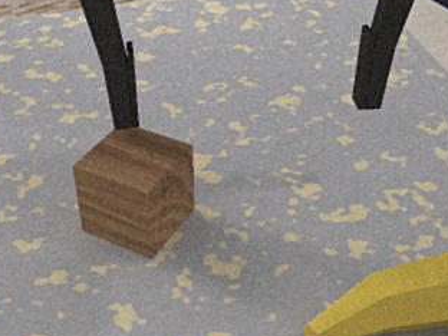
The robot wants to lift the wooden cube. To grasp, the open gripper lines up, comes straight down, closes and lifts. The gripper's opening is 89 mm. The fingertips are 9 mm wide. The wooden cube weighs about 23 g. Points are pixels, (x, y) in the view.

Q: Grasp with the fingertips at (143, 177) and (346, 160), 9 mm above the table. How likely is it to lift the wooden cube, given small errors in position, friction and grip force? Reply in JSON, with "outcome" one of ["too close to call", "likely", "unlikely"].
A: {"outcome": "unlikely"}
